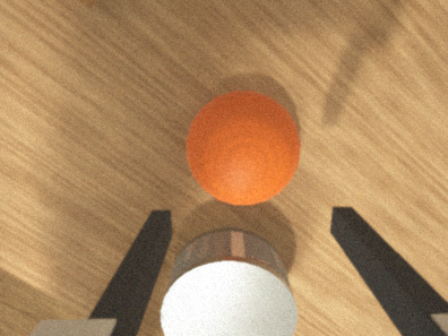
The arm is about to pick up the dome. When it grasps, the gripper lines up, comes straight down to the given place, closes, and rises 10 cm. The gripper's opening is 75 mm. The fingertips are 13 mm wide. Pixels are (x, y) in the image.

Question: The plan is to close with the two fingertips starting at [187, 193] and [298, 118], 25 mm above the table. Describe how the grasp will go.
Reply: It slips out of the fingers as they lift.
